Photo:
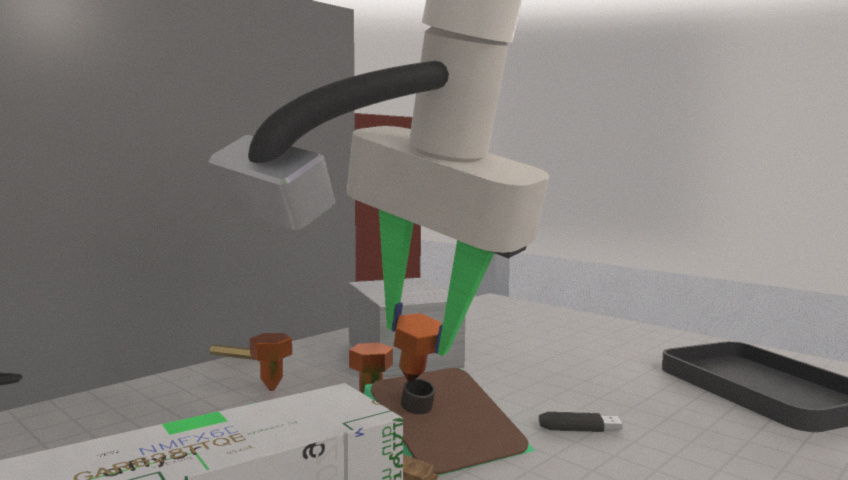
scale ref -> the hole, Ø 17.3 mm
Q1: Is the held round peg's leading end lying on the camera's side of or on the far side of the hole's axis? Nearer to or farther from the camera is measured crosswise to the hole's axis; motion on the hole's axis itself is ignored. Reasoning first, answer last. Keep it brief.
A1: Tip at (410, 380), hole at (419, 387)
Gap along the axis ≈ 1.3 mm
Pushed straight in, it lands at (409, 381)
Its miss has a component of 3.9 px away from the camera
Scale that way ≈ 0.92 px/mm
Offset = 3.9 / 0.92 = 4.2 mm
Answer: far side
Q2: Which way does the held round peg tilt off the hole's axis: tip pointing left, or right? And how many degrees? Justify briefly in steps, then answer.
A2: Tip at (410, 380)
30 mm back along its center line: (416, 339)
If it were straight, that would be at (416, 339)
The difference has a component of 0.0 px right
At about 1.62 px/mm, that's 0.0 / 1.62 = 0.0 mm
Its back end leans asin(0.0 / 30) = 0° that way
Answer: 0°
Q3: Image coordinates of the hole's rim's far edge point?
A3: (420, 379)
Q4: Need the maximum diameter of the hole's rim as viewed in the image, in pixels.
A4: 27
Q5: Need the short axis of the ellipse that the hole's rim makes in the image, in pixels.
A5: 16
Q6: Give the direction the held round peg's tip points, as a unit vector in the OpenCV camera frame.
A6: [-0.14, 0.92, 0.37]
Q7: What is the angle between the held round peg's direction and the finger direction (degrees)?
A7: 0
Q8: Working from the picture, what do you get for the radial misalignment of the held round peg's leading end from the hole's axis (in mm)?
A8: 7.8
